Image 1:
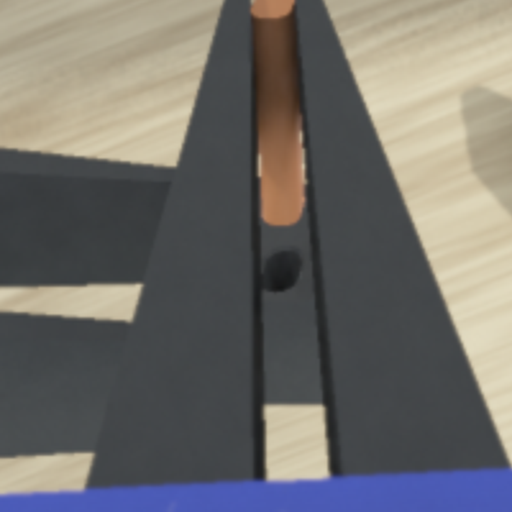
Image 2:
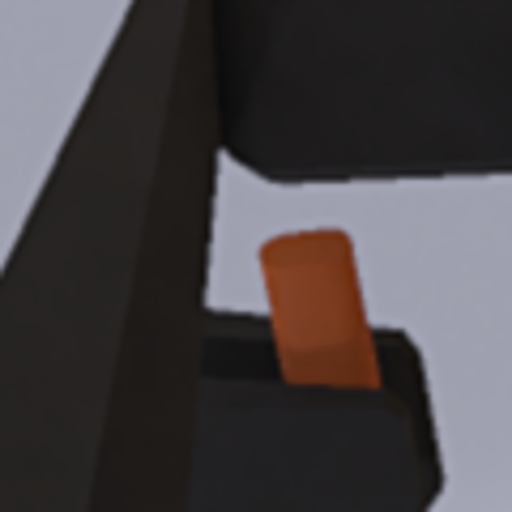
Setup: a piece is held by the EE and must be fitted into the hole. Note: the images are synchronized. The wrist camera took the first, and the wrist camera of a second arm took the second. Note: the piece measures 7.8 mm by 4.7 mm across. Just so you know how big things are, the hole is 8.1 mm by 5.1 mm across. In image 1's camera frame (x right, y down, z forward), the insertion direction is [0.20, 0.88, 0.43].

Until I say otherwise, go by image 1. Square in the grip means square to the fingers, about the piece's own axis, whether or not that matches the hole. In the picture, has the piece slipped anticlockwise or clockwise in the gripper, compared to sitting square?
clockwise

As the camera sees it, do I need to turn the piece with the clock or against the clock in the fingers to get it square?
against

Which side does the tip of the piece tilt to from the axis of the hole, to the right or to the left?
Left

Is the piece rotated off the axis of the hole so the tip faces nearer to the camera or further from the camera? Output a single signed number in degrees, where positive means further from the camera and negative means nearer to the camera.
-3

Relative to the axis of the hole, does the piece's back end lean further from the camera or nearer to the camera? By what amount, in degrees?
3° further

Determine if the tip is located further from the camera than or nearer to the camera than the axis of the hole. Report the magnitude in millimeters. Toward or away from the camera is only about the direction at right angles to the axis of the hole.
4.2 mm nearer

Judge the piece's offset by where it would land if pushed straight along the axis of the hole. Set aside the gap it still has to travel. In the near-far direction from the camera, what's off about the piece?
It's too near the camera.

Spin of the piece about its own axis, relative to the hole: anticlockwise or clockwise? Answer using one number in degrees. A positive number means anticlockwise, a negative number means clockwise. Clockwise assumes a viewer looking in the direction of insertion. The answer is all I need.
1

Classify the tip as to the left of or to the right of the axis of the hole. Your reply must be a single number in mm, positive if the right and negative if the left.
2.2
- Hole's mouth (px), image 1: [281, 268]
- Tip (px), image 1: [283, 207]
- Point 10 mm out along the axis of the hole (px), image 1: [266, 208]
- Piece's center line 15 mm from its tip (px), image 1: [278, 102]
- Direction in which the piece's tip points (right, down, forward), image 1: [0.05, 0.93, 0.36]
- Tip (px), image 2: [305, 247]
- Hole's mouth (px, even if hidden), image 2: [336, 121]
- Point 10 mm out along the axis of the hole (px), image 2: [343, 237]
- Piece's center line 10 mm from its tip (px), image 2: [325, 346]
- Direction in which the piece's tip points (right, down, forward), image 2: [-0.16, -0.90, -0.40]
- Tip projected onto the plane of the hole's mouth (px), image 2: [295, 105]
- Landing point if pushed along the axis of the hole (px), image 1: [302, 285]

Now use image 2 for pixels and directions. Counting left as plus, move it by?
-3.1 mm

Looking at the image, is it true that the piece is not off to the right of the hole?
Yes
